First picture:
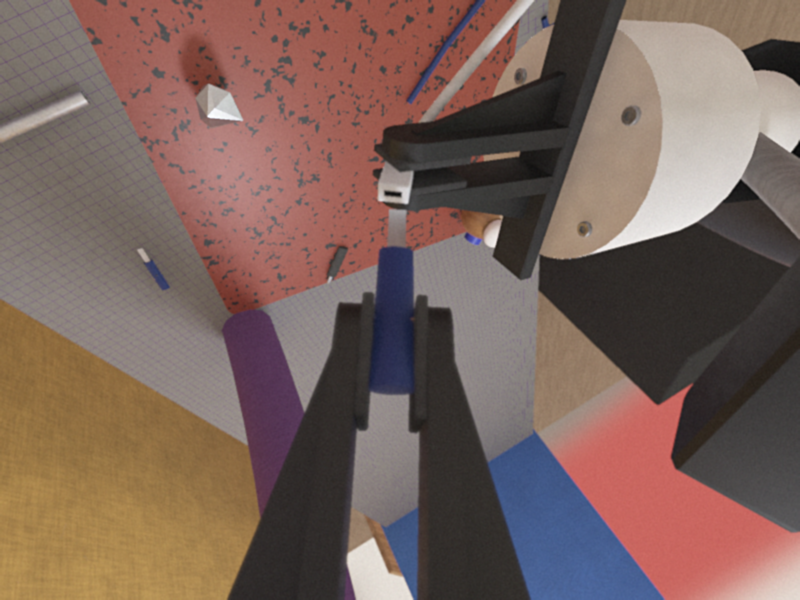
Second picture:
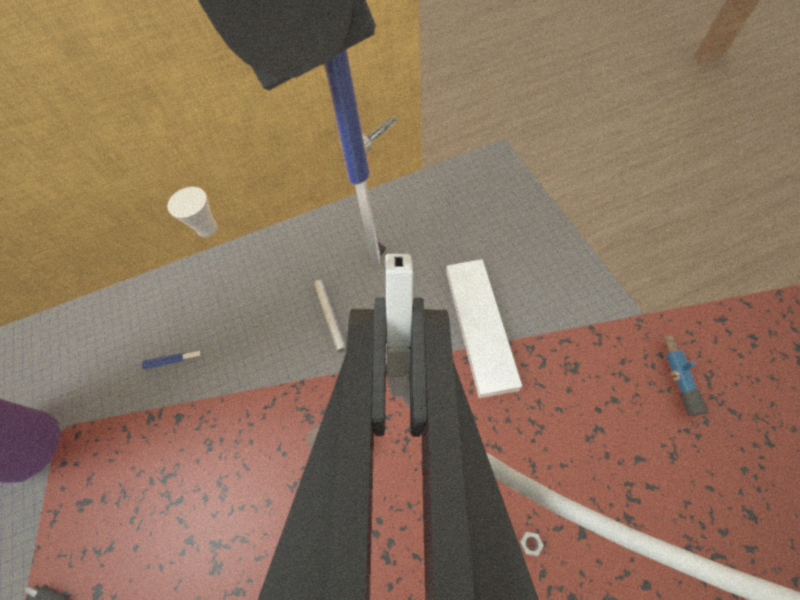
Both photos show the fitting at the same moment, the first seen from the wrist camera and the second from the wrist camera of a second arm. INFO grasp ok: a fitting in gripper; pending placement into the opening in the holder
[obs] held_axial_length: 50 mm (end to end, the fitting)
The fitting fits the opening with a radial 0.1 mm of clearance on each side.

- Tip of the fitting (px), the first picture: [397, 211]
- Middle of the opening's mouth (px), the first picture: [393, 193]
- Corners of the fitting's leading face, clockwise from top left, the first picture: [389, 209], [406, 210], [405, 214], [389, 213]
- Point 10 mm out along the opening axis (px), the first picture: [388, 213]
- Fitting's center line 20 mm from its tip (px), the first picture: [395, 267]
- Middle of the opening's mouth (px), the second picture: [398, 261]
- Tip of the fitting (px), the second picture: [375, 259]
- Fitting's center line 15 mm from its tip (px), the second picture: [358, 174]
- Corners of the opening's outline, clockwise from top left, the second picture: [394, 256], [402, 256], [403, 266], [394, 267]
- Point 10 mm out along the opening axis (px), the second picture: [398, 206]
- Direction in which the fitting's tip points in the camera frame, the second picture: [0.15, 0.81, 0.57]
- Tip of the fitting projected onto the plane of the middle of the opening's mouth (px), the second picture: [375, 265]
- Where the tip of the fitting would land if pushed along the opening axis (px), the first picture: [398, 209]
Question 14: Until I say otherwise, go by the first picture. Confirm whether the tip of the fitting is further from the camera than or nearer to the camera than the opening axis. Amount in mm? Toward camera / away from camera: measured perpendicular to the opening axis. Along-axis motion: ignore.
4 mm further
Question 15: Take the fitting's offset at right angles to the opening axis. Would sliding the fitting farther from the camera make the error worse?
Yes
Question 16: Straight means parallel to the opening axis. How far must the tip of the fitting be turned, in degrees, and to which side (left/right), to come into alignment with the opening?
6 degrees, right
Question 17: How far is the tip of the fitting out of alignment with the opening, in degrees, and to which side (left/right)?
6 degrees, left
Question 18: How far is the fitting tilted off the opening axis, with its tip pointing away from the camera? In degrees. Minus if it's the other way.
-8
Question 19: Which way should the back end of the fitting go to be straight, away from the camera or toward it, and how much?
Toward the camera, 8 degrees.
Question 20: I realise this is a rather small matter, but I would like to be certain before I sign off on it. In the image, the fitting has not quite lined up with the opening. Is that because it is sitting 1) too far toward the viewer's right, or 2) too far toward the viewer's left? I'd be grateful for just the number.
1
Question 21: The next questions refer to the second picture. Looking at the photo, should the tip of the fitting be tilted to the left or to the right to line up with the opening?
To the left.
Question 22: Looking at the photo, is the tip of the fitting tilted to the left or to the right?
To the right.
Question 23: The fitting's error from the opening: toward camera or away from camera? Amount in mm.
Toward camera, 2 mm.
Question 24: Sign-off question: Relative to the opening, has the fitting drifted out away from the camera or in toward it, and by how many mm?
In toward the camera, 2 mm
